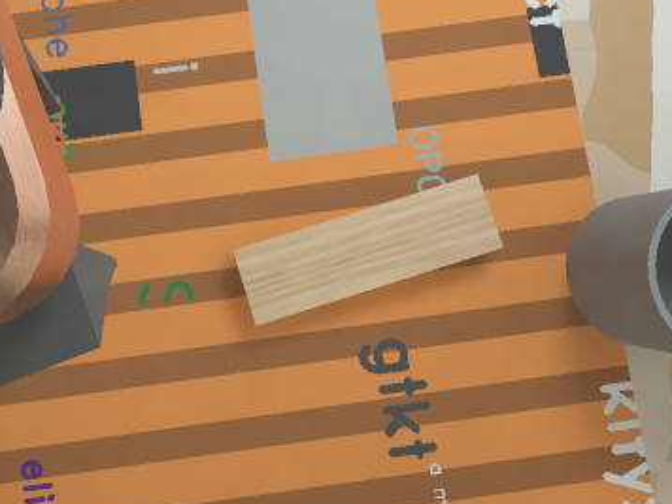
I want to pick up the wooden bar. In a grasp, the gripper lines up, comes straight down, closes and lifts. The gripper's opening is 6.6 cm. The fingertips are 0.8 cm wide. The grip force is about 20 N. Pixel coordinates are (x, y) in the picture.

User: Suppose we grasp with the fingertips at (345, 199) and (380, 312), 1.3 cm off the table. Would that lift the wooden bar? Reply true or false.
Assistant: true
